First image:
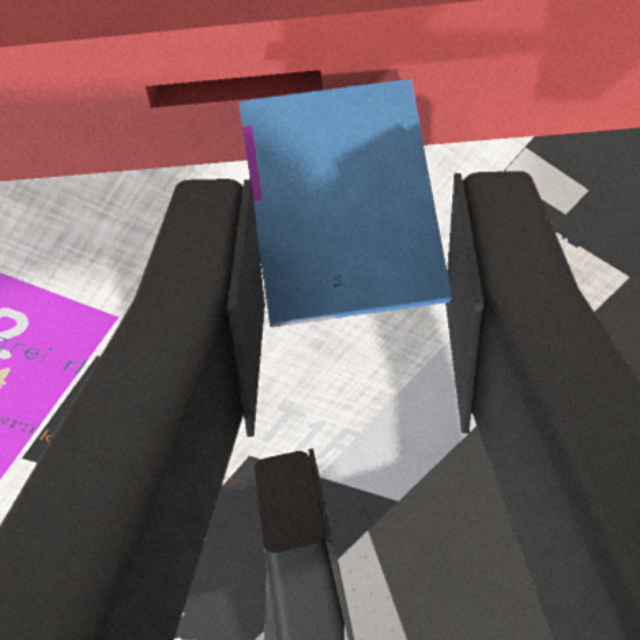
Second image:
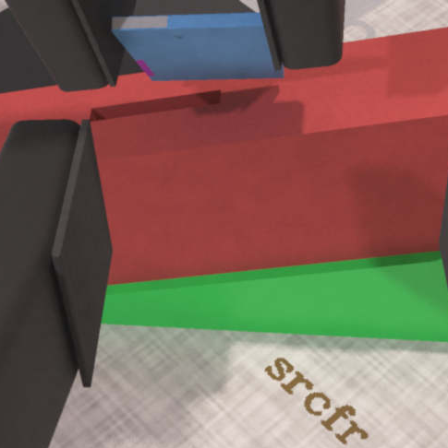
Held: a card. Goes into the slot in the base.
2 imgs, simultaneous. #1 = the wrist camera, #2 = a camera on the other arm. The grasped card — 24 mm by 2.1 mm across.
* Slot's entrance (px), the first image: (234, 89)
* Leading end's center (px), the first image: (325, 92)
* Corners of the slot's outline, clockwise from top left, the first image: (145, 86), (320, 69), (323, 92), (150, 108)
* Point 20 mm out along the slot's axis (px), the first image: (221, 167)
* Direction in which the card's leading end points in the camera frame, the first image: [-0.14, -0.96, 0.24]
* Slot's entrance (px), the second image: (154, 105)
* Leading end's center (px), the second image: (217, 74)
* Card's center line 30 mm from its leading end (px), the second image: (192, 24)
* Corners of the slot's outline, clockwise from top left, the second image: (91, 108), (221, 89), (220, 103), (89, 121)
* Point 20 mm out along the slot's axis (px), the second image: (120, 23)
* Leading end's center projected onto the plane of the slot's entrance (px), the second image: (223, 93)
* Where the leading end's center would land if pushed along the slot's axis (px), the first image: (325, 75)

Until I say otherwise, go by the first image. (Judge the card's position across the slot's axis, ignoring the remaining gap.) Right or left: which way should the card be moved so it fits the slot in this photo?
left

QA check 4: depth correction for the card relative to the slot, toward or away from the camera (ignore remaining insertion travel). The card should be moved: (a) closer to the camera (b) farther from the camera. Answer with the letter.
b

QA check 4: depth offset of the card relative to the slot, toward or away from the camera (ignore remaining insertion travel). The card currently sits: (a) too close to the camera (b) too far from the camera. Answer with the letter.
a

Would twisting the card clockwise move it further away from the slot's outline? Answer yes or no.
Yes

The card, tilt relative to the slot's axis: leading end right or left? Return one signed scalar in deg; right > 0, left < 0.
-12

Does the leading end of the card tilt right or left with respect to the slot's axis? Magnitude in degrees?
Left, 12 degrees

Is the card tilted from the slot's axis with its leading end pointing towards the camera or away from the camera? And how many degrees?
Towards, 31 degrees

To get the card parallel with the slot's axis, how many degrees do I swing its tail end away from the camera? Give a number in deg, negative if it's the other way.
-31
